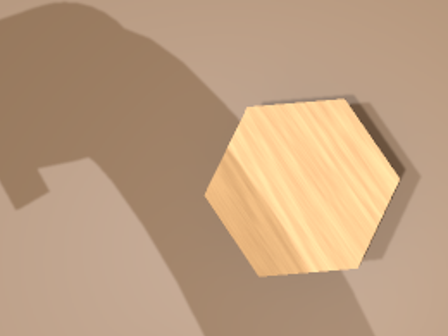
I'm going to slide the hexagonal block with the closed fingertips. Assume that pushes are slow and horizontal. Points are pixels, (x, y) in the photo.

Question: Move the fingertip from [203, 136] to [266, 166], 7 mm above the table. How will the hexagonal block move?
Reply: It slides along with almost no turn.

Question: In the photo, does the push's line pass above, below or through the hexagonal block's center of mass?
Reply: Through it

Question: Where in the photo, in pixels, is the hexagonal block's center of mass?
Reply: [307, 186]
